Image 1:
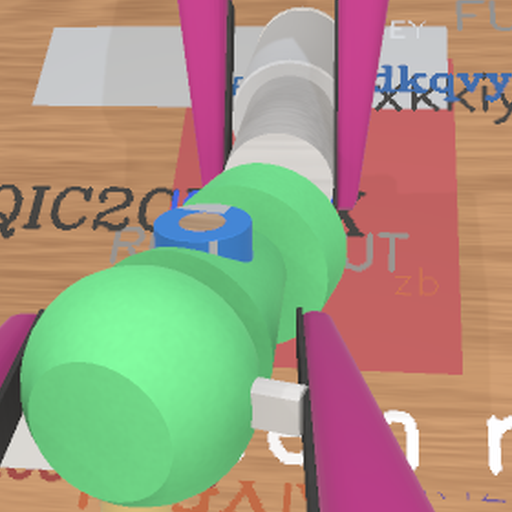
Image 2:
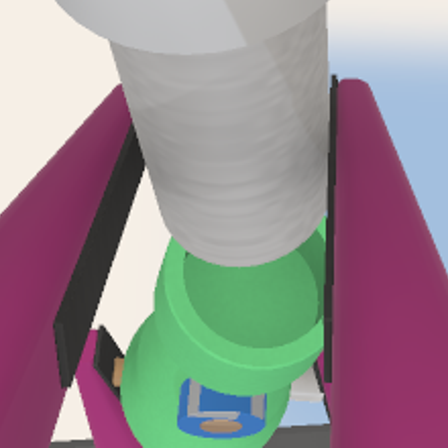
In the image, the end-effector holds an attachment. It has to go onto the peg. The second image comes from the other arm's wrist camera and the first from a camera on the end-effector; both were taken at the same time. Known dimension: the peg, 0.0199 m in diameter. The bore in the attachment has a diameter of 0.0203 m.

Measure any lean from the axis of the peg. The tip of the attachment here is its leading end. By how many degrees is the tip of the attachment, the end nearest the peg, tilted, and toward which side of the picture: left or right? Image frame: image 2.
15° to the right
